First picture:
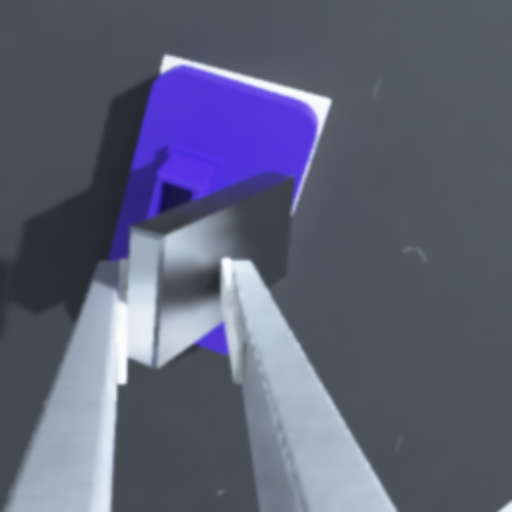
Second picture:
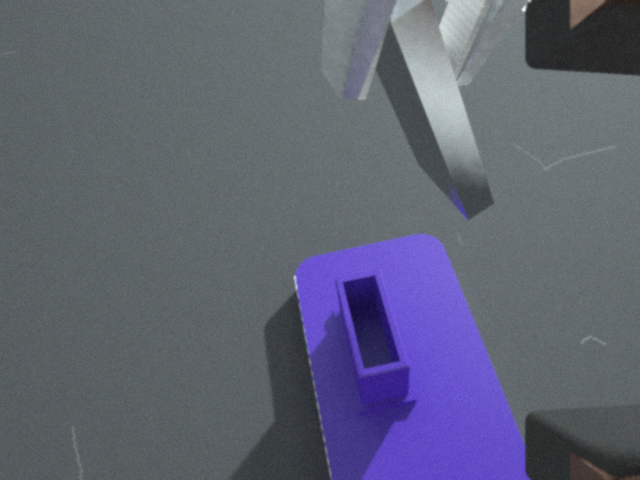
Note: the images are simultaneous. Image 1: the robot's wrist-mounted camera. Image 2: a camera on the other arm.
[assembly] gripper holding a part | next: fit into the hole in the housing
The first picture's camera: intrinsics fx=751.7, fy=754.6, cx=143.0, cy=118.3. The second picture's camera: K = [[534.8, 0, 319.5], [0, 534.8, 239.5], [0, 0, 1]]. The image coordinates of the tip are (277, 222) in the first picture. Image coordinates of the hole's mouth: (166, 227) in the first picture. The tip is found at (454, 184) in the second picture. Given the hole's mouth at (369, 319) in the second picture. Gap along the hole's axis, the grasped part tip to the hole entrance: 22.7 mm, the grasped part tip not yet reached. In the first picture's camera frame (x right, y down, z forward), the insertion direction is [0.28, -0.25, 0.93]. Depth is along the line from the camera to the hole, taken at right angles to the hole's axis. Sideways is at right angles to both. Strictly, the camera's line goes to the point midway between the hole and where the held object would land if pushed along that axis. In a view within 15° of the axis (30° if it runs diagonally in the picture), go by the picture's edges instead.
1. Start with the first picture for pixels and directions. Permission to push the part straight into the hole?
No. Tilt the part's tail end 19 degrees right, pivoting on its tip. Twist it 13 degrees clockwise, as seen from its tail end. Shift the part 27.4 mm left and 27.8 mm away from the camera. Then guide it straight in.
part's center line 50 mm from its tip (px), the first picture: (180, 276)
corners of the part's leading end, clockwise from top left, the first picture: (270, 173), (293, 178), (284, 270), (262, 264)
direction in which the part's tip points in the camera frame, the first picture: [0.55, -0.11, 0.83]
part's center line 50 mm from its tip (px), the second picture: (399, 42)
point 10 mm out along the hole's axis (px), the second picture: (368, 301)
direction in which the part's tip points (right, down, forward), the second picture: [0.42, 0.53, 0.74]
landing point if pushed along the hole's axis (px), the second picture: (448, 233)
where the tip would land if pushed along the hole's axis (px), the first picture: (286, 192)
